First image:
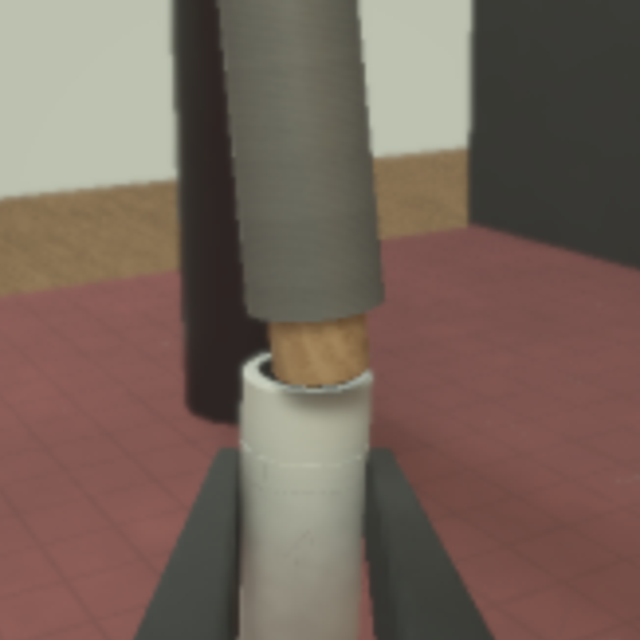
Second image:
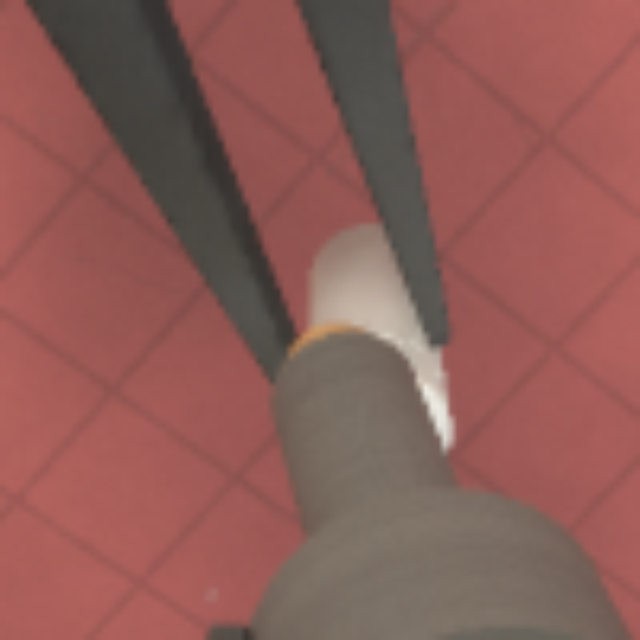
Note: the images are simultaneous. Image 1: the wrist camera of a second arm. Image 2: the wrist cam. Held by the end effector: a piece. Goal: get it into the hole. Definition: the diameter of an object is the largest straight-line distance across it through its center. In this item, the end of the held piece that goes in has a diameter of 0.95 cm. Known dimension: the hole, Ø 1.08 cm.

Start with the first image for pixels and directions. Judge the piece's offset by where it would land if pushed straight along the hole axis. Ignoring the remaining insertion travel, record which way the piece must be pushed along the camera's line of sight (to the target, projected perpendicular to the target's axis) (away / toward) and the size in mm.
Away, 10 mm
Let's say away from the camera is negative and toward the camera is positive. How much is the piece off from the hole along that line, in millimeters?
+10 mm
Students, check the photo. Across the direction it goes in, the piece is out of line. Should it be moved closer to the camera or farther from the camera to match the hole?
Farther
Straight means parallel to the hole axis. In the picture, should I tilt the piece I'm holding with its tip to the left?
Yes
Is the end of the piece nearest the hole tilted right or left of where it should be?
right
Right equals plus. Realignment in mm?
-1 mm
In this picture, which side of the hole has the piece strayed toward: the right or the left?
It has strayed toward the right.
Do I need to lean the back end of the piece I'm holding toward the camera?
Yes.
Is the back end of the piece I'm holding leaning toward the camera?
No.
